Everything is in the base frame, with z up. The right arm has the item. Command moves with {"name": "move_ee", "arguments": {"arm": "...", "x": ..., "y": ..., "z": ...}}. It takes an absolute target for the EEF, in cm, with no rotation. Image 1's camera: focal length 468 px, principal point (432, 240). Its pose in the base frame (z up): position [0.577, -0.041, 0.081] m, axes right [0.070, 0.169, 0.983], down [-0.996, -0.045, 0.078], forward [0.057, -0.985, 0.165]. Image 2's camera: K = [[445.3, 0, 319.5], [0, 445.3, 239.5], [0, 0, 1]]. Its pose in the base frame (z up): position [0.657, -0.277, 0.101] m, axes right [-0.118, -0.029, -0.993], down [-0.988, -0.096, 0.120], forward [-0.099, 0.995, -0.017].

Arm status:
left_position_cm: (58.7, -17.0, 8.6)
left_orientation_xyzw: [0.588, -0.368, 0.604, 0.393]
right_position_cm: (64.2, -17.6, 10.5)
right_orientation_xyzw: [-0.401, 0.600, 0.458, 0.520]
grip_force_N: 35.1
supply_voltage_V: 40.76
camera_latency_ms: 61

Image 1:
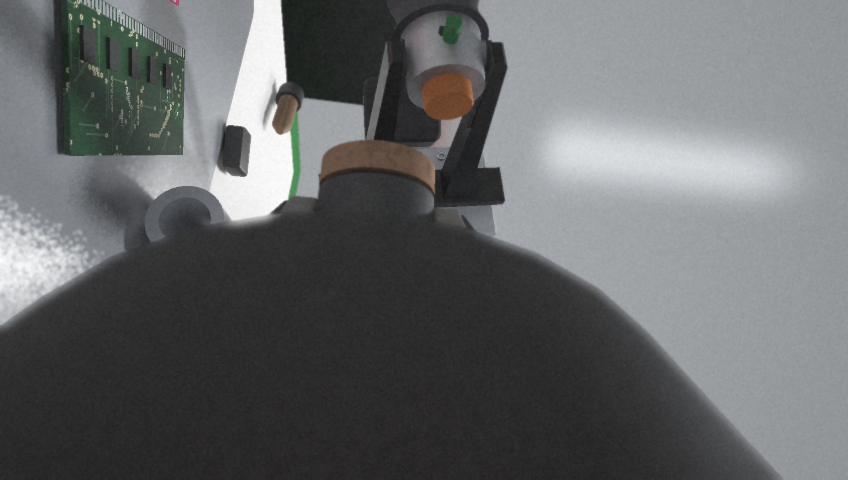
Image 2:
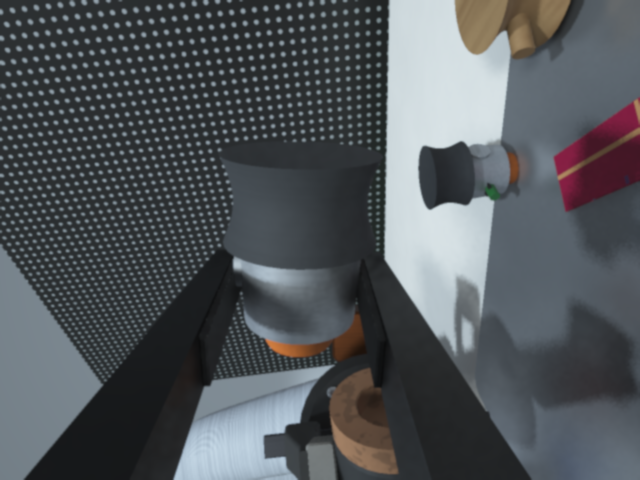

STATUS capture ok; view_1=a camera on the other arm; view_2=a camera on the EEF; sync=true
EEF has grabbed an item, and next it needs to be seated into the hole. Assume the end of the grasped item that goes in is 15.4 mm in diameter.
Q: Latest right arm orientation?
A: [-0.401, 0.600, 0.458, 0.520]
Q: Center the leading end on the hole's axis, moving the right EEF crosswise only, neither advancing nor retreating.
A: {"name": "move_ee", "arguments": {"arm": "right", "x": 64.3, "y": -17.2, "z": 8.5}}
